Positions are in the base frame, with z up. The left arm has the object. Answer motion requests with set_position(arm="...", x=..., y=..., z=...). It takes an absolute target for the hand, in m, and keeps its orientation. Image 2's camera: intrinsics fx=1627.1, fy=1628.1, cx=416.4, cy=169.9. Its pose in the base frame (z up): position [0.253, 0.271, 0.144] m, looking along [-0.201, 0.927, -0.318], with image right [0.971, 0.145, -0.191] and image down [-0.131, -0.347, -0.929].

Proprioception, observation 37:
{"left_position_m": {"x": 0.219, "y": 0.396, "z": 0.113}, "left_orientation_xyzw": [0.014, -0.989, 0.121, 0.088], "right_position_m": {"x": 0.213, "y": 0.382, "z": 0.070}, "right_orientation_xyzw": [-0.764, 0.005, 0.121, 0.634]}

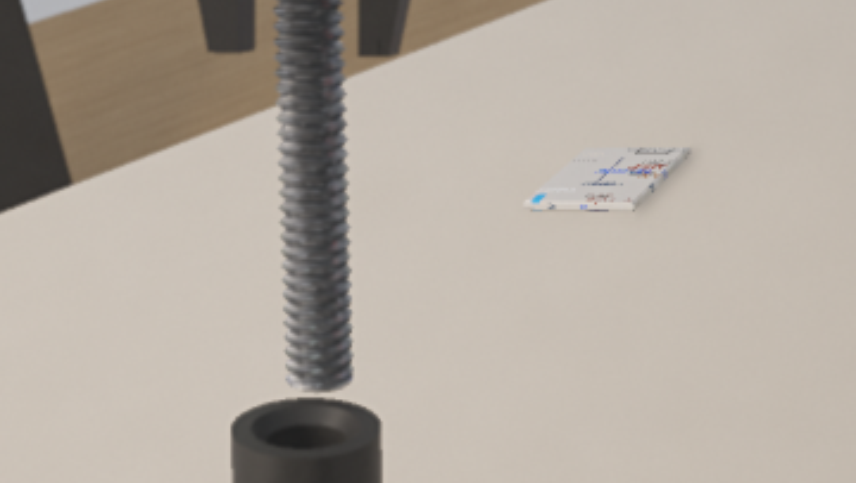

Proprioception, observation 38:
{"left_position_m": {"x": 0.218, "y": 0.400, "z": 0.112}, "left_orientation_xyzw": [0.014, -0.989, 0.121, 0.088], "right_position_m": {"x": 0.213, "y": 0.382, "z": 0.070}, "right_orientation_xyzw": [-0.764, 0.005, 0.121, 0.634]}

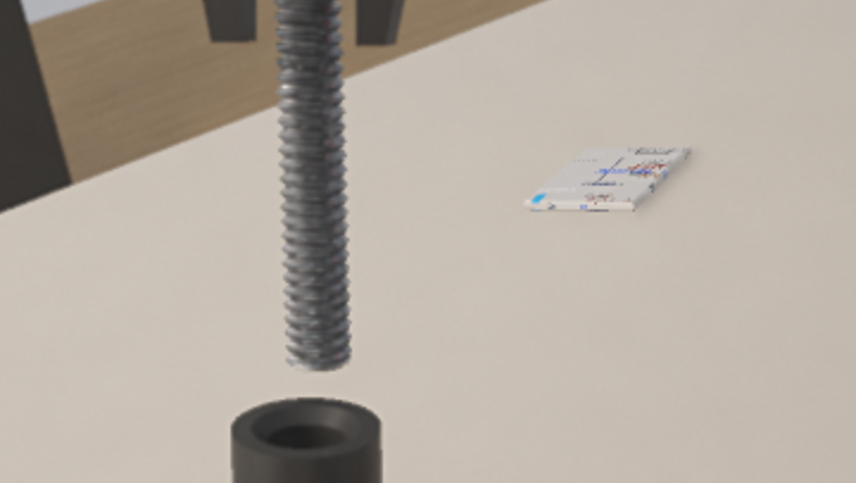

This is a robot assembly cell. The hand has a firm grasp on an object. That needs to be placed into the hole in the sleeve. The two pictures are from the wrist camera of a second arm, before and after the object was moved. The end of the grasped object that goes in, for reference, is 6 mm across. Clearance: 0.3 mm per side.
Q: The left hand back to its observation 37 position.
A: set_position(arm="left", x=0.219, y=0.396, z=0.113)

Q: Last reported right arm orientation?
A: [-0.764, 0.005, 0.121, 0.634]
